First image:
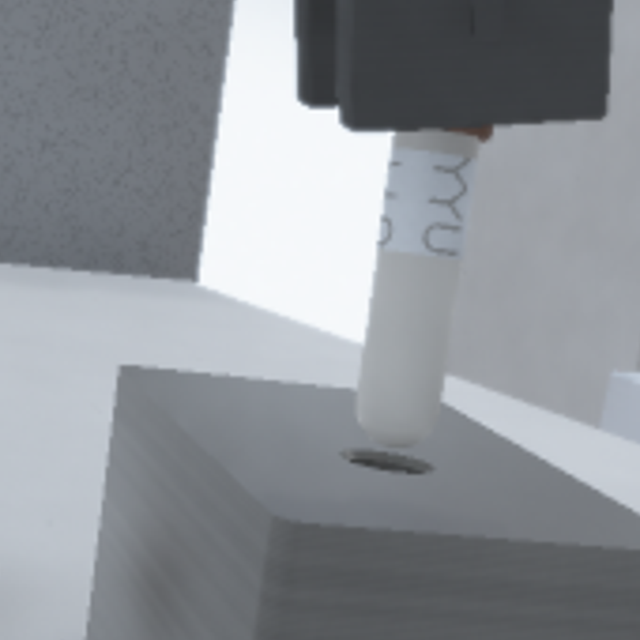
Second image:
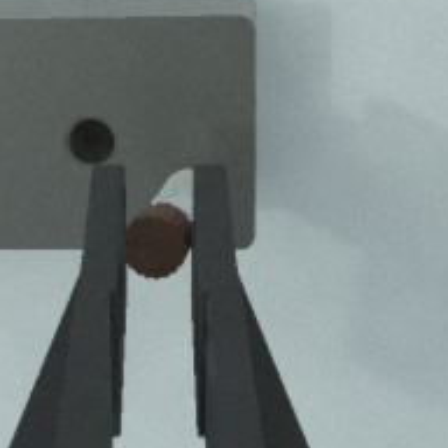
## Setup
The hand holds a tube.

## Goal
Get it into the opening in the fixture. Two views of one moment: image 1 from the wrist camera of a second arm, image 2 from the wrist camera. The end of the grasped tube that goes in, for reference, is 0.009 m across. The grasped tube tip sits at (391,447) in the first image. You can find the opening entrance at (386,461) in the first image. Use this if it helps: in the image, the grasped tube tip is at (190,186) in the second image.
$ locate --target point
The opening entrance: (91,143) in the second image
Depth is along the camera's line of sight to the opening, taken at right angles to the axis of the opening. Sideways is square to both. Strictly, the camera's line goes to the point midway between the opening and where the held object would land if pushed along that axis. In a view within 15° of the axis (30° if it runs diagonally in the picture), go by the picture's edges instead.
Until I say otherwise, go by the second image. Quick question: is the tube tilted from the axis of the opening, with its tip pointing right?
yes
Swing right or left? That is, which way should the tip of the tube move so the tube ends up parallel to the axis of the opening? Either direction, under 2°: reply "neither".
left
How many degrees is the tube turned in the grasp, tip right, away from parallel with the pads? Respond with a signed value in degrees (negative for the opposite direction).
10
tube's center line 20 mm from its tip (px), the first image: (419,256)
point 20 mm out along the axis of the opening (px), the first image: (415,292)
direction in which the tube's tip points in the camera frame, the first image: [-0.14, 0.97, 0.20]
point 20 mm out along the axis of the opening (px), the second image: (76,166)
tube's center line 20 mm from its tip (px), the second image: (174,213)
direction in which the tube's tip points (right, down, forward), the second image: [0.18, -0.31, 0.94]
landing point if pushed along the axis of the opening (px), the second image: (192,179)
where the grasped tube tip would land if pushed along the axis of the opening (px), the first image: (383,500)
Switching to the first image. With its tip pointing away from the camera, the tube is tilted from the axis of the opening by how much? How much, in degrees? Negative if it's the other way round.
-5
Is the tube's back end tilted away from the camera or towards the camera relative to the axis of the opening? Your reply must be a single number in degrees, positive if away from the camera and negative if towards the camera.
5
